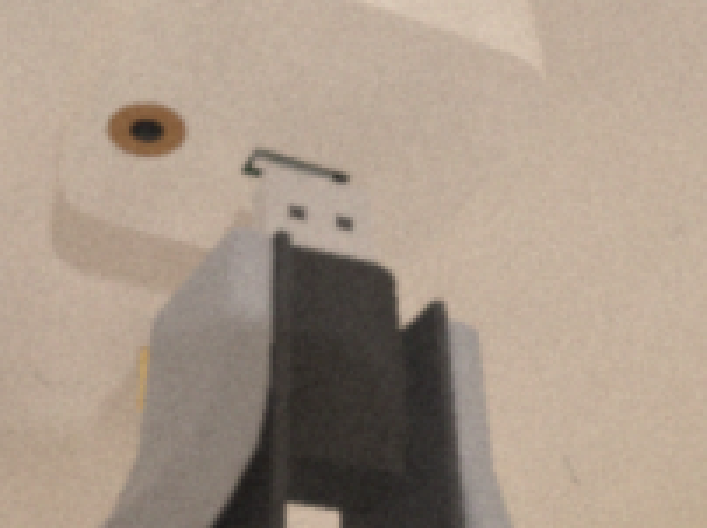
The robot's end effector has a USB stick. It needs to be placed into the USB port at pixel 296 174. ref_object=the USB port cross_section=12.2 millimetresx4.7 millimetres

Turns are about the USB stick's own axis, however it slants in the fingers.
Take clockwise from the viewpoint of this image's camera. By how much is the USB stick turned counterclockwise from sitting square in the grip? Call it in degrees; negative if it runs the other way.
11
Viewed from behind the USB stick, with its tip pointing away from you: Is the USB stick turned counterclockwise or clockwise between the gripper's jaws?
counterclockwise
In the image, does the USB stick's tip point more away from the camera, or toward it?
away
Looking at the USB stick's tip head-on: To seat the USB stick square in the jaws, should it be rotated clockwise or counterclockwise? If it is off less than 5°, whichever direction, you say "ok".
counterclockwise
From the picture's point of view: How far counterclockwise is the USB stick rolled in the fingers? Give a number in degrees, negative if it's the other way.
11
